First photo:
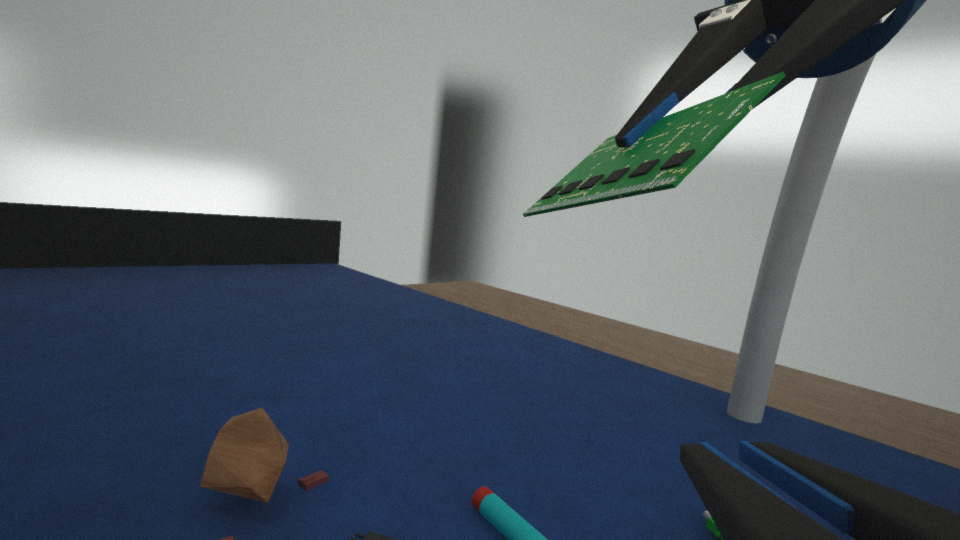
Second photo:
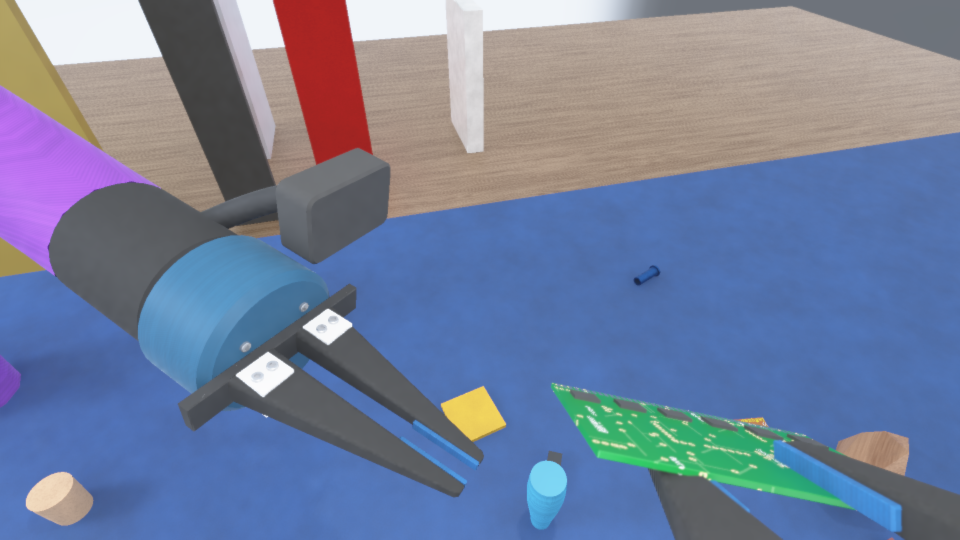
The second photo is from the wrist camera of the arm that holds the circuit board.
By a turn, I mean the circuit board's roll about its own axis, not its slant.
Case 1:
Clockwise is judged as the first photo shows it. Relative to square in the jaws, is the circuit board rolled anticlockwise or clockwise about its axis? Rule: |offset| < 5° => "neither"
anticlockwise

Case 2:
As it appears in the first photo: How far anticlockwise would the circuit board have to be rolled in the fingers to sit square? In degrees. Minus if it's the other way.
-12.8

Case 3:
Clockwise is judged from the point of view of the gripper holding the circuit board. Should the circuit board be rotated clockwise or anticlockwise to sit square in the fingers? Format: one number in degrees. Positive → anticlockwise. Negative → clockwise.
12.8

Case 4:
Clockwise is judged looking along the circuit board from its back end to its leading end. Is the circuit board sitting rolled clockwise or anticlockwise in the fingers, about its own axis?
clockwise

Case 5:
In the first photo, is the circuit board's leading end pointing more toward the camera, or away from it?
toward
